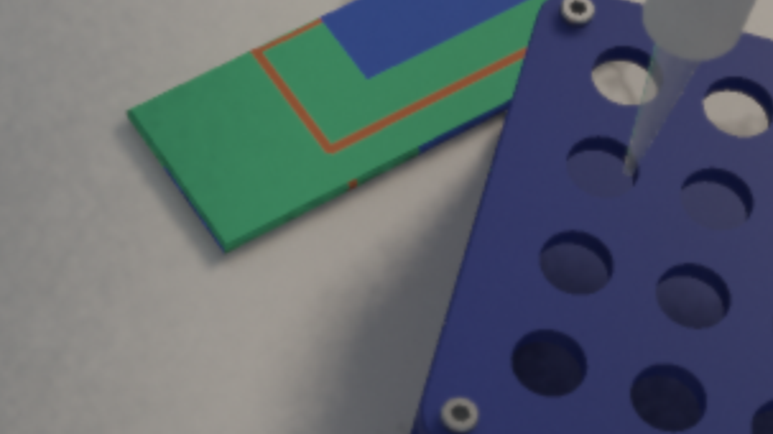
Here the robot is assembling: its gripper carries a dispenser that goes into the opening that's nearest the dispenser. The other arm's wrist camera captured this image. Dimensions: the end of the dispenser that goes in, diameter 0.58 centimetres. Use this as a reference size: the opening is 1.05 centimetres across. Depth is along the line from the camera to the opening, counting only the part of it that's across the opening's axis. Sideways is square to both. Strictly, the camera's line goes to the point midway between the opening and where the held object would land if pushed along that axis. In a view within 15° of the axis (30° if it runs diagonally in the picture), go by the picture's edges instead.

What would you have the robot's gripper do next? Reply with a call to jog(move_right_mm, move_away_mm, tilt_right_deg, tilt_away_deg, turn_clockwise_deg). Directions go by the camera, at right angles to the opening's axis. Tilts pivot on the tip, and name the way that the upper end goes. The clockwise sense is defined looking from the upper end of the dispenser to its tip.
jog(0.3, -0.6, 0, 0, 0)
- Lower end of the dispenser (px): x=628, y=171
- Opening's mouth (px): x=549, y=362
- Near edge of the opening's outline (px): x=536, y=393
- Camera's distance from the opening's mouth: 27.4 cm
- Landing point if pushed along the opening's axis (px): x=548, y=358
